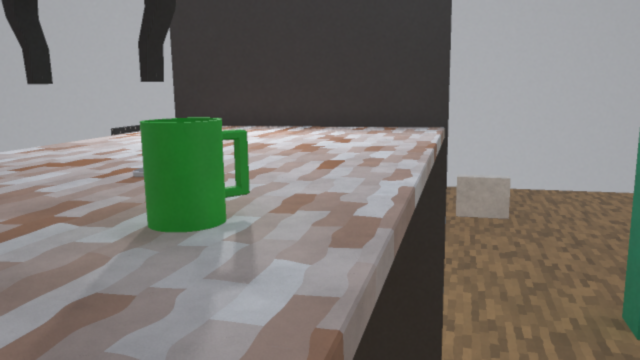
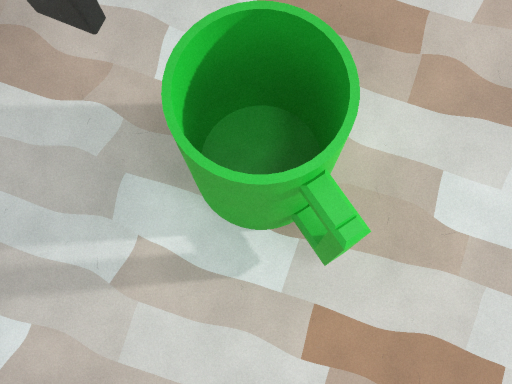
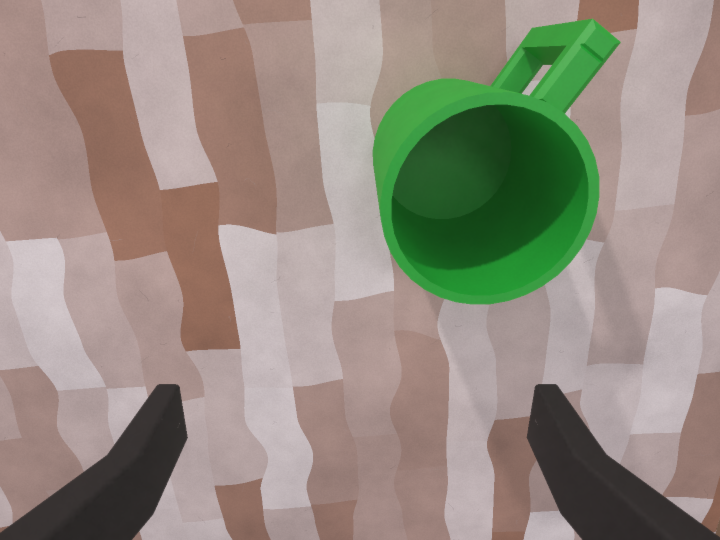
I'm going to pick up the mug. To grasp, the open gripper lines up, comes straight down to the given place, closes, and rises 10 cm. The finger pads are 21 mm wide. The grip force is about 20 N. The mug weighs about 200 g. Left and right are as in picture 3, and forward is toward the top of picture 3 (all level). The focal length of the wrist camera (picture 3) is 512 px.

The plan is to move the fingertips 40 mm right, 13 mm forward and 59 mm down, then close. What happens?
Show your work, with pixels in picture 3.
Open fingertips: [324, 291] and [588, 291]
Their height above the table: 68 mm
Way in: clear.
The fingers overlap it by 26 mm from their tips.
They only catch its edge, so the first finger pushes it aside.
Answer: A finger catches its edge, and pushes it aside.
